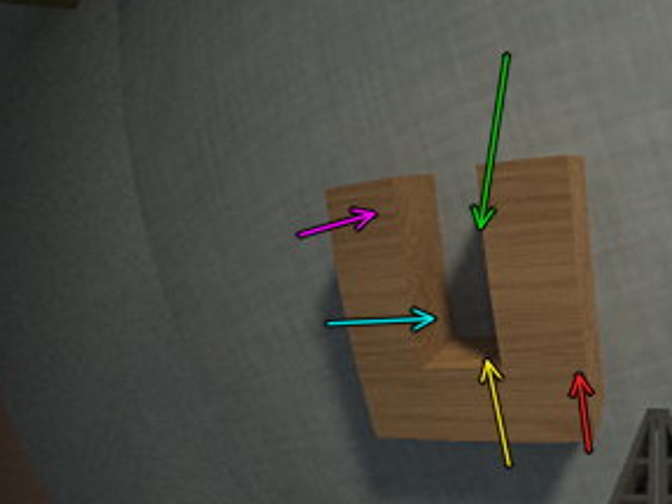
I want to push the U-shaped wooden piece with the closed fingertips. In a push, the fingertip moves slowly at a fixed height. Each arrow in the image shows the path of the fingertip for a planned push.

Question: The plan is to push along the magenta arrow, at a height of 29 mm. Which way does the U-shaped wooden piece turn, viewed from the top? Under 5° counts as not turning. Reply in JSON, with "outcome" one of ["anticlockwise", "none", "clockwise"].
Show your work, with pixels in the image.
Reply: The push goes from [299, 234] to [373, 214].
In the image, it goes mostly right.
The center of mass is at [470, 314]. Projected to the push's height, it's at [459, 324].
The push's line passes above the center of mass.
Pushing right, above the center of mass, turns it clockwise.
Answer: {"outcome": "clockwise"}
